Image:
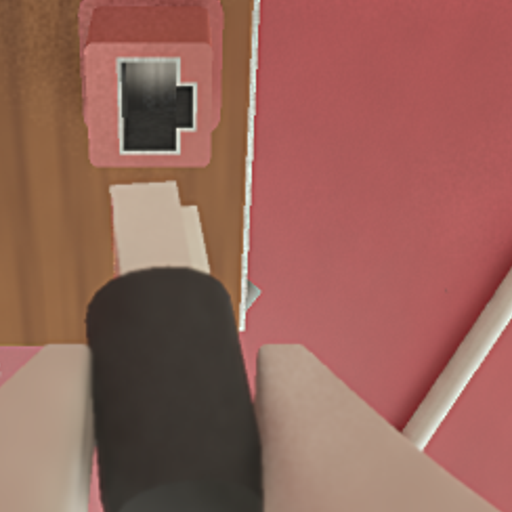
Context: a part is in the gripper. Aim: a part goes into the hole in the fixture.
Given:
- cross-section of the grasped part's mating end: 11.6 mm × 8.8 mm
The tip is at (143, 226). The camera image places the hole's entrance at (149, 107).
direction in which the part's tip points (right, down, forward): [-0.12, -0.75, 0.65]
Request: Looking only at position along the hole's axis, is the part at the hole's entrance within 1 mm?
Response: no
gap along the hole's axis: 37.8 mm
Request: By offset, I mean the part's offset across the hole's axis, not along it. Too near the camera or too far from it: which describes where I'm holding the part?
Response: Too near the camera.
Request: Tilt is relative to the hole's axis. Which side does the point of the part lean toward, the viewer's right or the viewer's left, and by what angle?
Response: The viewer's left, 7°
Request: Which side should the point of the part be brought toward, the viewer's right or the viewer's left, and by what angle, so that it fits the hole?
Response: The viewer's right, 7°
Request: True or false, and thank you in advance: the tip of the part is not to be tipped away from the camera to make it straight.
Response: False
